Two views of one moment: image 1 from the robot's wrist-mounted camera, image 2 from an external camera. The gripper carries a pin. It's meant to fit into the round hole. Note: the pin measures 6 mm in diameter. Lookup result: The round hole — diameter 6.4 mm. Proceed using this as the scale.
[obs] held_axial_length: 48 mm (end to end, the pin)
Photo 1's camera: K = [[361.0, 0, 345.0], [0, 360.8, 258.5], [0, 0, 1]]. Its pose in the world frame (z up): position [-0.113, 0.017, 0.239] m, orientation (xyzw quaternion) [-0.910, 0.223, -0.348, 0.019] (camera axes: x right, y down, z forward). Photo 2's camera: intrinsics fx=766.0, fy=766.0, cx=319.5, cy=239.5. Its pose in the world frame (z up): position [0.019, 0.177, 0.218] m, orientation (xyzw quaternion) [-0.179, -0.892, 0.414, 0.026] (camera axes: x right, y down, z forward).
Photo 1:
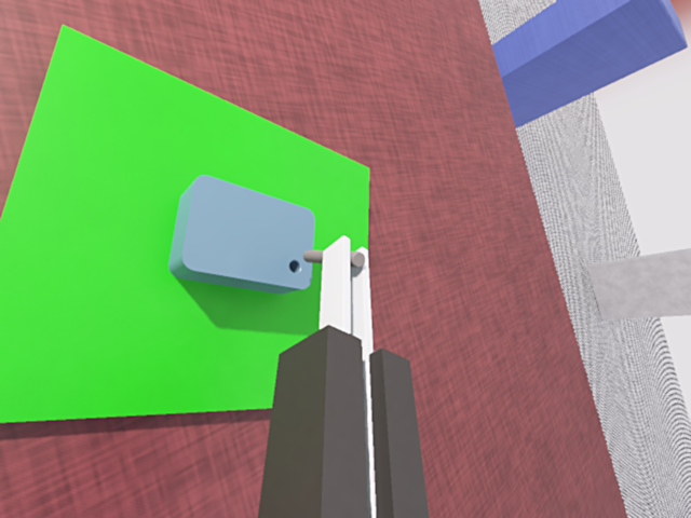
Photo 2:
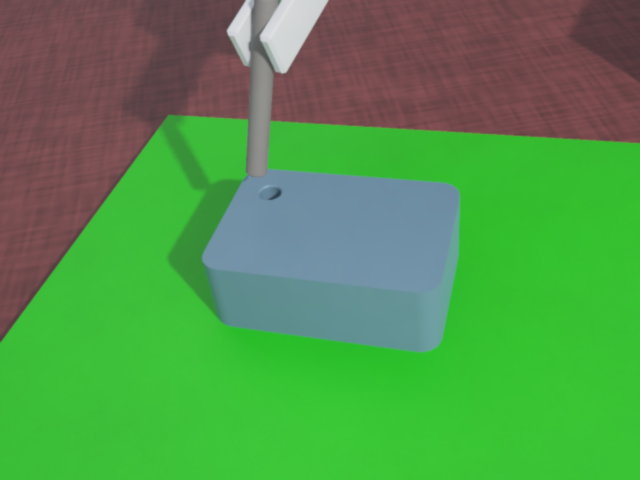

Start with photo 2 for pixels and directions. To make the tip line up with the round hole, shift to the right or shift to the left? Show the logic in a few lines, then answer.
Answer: Tip at [256, 173], round hole at [270, 192]
Gap along the axis ≈ 9.5 mm
Pushed straight in, it lands at [261, 199]
Its miss has a component of 9.9 px to the left
Scale that way ≈ 3.48 px/mm
Offset = 9.9 / 3.48 = 2.8 mm
So: right
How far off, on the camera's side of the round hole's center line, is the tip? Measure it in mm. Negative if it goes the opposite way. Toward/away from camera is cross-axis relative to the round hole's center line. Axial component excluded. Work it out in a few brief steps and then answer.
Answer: Photo 2: tip at [256, 173], round hole at [270, 192]
Photo 1: tip at [308, 256], round hole at [295, 266]
Let g be the gap along the axis, d the offset away from photo 2's camera, and s the offset to the right in photo 2
s ≈ -2.9 mm
In photo 2 it looks 5.9 mm out along the axis: 0.8 g + 0.6 d = 5.9
In photo 1 it looks -2.7 mm across the axis (down is positive): 1.0 d - 0.03 s = -2.7
Solving: g = 9.5 mm, d = -2.8 mm
So: 2.8
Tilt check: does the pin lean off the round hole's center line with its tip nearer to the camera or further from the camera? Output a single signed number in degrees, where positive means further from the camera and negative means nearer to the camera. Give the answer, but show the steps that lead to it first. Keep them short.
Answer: If it were straight, the pin would be seen about 55° from end-on
It's seen about 65° from end-on
Its back end leans 65 - 55 = 10° further from the camera, so its tip points nearer to the camera
So: -10
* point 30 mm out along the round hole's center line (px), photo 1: [330, 254]
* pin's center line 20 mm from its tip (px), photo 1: [326, 257]
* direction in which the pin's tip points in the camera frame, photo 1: [-0.49, -0.03, 0.87]
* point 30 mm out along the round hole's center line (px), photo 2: [253, 102]
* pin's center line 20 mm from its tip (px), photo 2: [260, 104]
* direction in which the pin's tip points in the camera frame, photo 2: [-0.09, 0.87, 0.49]
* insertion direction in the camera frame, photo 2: [0.10, 0.75, 0.66]
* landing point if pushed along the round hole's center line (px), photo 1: [298, 260]
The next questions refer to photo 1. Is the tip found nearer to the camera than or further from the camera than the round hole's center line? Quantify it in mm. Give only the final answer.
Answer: 3.0 mm further
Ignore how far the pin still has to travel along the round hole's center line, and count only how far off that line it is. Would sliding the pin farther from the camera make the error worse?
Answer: Yes
